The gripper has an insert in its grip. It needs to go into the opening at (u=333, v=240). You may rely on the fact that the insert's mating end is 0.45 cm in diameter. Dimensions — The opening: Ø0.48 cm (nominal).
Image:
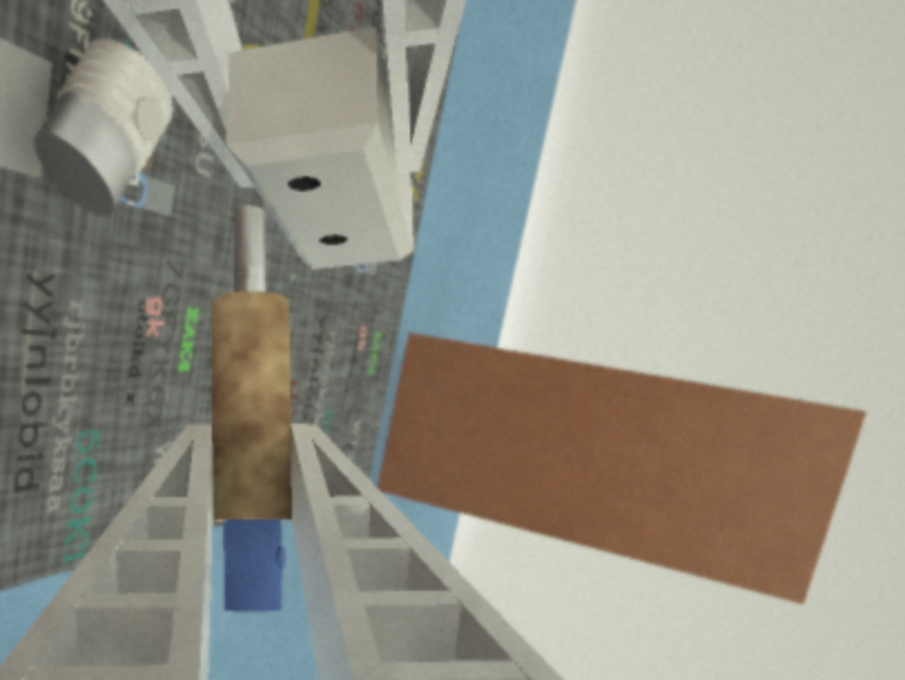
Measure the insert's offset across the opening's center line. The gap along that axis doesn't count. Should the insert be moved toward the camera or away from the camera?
away from the camera
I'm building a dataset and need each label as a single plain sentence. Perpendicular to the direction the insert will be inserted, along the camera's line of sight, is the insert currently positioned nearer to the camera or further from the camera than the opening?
It is positioned nearer to the camera.
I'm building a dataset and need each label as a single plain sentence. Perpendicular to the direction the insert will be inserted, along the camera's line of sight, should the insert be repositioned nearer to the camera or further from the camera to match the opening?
It should be repositioned further from the camera.
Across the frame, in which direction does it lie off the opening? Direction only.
left
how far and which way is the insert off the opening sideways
14 mm left
